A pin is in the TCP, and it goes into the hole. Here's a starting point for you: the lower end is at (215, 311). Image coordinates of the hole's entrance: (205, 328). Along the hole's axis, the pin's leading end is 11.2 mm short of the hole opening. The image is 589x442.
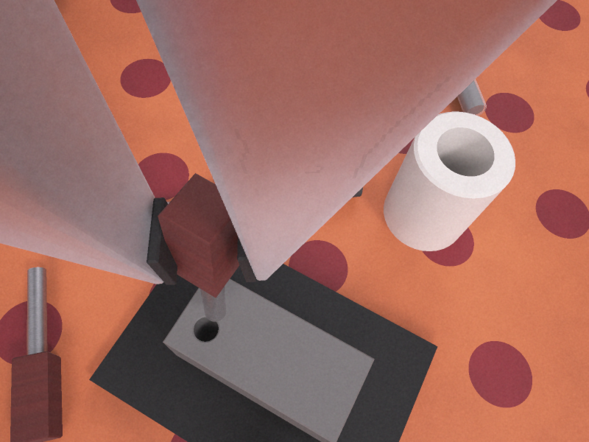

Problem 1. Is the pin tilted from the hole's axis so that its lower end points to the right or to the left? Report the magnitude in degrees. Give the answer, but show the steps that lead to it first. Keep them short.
Lower end at (215, 311)
50 mm back along its center line: (206, 237)
If it were straight, that would be at (192, 252)
The difference has a component of 12.4 px to the right
At about 4.66 px/mm, that's 12.4 / 4.66 = 2.7 mm
Its rear end leans asin(2.7 / 50) = 3° that way, so its lower end points to the left
Answer: 3° left

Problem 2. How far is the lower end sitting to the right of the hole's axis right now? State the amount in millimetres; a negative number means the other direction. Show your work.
Lower end at (215, 311), hole at (205, 328)
Gap along the axis ≈ 11.2 mm
Pushed straight in, it lands at (218, 319)
Its miss has a component of 12.2 px to the right
Scale that way ≈ 3.06 px/mm
Offset = 12.2 / 3.06 = 4.0 mm
Answer: +4.0

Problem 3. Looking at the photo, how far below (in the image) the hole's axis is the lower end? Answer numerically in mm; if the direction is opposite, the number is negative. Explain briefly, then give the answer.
Lower end at (215, 311), hole at (205, 328)
Gap along the axis ≈ 11.2 mm
Pushed straight in, it lands at (218, 319)
Its miss has a component of 9.3 px toward the top of the picture
Scale that way ≈ 3.04 px/mm
Offset = 9.3 / 3.04 = 3.1 mm
Answer: -3.1
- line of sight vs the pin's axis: 19°
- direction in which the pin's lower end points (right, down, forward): [-0.10, 0.49, 0.87]
